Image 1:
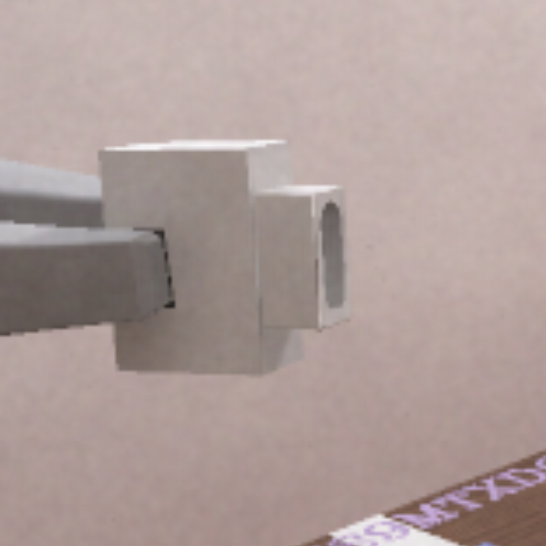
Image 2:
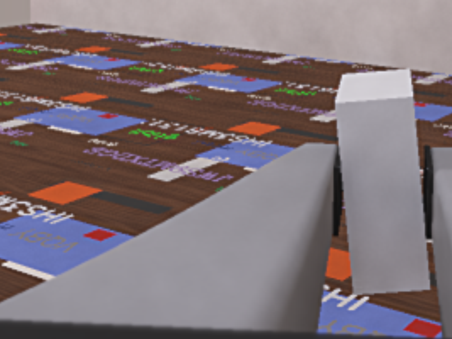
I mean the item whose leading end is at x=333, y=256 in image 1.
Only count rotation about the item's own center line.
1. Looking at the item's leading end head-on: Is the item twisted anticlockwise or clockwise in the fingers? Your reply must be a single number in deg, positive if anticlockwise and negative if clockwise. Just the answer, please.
-6.5
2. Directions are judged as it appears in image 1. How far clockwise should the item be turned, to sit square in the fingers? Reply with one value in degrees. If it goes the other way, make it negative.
-6.5
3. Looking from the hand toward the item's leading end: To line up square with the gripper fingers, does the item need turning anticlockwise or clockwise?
clockwise
